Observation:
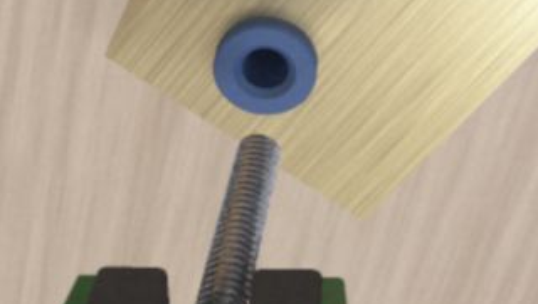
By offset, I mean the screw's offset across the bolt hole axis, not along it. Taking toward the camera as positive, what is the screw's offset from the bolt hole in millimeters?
-3.6 mm
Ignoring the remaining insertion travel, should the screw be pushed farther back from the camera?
No.
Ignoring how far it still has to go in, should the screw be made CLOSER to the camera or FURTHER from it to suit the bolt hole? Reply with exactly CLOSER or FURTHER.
CLOSER
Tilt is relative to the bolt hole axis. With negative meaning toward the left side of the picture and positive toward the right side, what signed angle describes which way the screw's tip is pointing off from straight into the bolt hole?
+3°
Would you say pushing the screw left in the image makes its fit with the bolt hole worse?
No
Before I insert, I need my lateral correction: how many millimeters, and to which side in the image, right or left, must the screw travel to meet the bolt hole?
1.0 mm, left
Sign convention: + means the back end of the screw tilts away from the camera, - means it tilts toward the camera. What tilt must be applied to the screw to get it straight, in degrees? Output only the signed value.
-6
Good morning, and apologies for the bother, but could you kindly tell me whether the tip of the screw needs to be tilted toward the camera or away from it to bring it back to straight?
Away
